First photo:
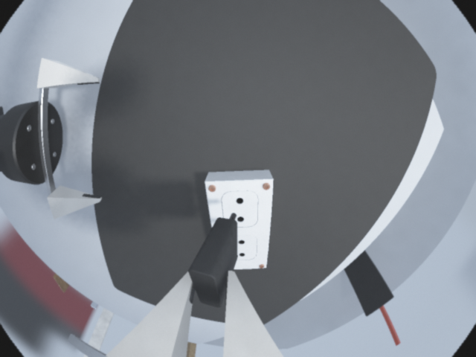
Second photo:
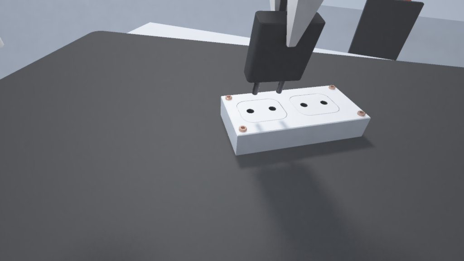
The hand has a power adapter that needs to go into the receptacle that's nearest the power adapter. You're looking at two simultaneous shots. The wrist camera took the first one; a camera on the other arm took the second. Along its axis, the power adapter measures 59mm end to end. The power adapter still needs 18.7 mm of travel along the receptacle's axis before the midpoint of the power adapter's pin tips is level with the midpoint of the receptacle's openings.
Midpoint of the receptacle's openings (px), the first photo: (240, 210)
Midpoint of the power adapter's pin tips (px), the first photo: (234, 224)
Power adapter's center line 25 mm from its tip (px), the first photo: (224, 248)
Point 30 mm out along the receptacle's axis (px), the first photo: (240, 234)
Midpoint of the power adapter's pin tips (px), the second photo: (266, 92)
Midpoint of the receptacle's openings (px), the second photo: (261, 109)
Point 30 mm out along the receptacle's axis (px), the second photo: (266, 76)
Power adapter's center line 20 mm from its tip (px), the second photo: (273, 71)
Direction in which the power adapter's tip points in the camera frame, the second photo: [-0.11, 0.61, 0.79]
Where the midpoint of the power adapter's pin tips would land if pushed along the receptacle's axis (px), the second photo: (263, 113)
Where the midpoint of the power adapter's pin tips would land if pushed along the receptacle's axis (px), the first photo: (234, 210)

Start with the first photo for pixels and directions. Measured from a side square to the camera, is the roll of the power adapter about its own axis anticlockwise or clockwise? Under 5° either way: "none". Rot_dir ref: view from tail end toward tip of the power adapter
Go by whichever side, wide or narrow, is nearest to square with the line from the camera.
Anticlockwise

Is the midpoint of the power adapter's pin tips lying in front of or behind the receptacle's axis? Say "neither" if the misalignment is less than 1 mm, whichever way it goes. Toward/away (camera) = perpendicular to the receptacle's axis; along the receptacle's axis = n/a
neither

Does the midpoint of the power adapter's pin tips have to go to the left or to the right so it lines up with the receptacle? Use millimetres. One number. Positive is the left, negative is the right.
-4.7

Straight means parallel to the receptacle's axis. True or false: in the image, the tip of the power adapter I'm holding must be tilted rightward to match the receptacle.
False
